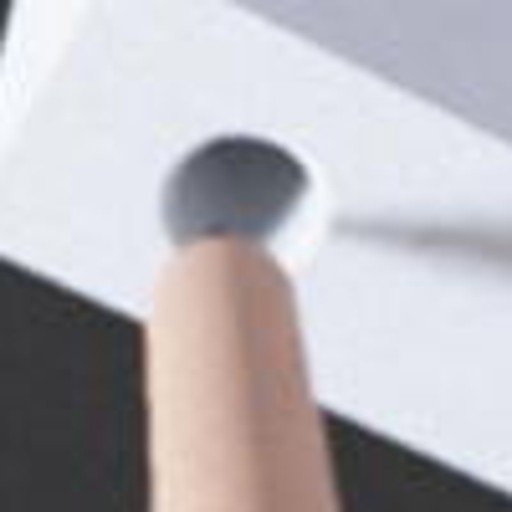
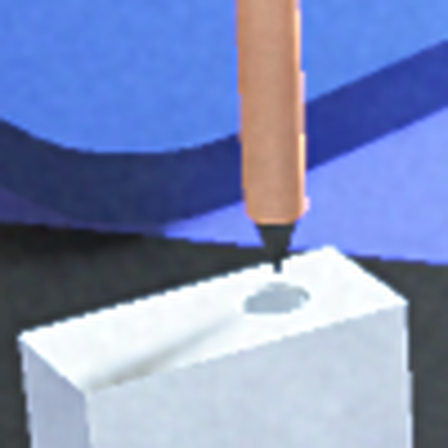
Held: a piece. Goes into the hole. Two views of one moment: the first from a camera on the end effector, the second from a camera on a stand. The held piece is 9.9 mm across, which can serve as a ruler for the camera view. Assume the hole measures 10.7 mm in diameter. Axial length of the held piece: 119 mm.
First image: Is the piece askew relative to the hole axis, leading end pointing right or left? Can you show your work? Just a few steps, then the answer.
Leading end at [215, 230]
30 mm back along its center line: [238, 440]
If it were straight, that would be at [202, 476]
The difference has a component of 34.6 px right
At about 17.03 px/mm, that's 34.6 / 17.03 = 2.0 mm
Its tail end leans asin(2.0 / 30) = 4° that way, so its leading end points left
Answer: left
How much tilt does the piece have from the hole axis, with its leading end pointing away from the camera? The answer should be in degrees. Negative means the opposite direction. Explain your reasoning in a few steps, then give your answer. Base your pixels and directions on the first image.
Leading end at [215, 230]
30 mm back along its center line: [238, 440]
If it were straight, that would be at [202, 476]
The difference has a component of 35.5 px towards the camera
At about 14.06 px/mm, that's 35.5 / 14.06 = 2.5 mm
Its tail end leans asin(2.5 / 30) = 5° that way, so its leading end points away from the camera
Answer: 5
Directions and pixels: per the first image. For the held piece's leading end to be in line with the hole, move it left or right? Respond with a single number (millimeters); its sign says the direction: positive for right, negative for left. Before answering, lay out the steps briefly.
Leading end at [215, 230], hole at [244, 206]
Gap along the axis ≈ 3.5 mm
Pushed straight in, it lands at [216, 206]
Its miss has a component of 27.5 px left
Scale that way ≈ 13.92 px/mm
Offset = 27.5 / 13.92 = 2.0 mm
Answer: 2.0
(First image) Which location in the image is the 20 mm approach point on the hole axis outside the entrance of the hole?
[239, 354]
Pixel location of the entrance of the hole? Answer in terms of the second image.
[272, 299]
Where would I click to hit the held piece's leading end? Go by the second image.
[277, 274]
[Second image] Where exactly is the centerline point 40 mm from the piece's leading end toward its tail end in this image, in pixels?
[268, 51]
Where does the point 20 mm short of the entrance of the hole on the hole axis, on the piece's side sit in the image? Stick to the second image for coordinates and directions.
[264, 184]
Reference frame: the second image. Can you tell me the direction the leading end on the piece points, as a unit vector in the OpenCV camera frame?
[0.07, 0.81, 0.58]
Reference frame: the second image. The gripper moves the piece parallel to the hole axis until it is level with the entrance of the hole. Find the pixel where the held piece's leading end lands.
[279, 294]
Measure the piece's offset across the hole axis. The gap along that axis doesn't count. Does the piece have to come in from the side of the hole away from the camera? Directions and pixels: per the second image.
Yes
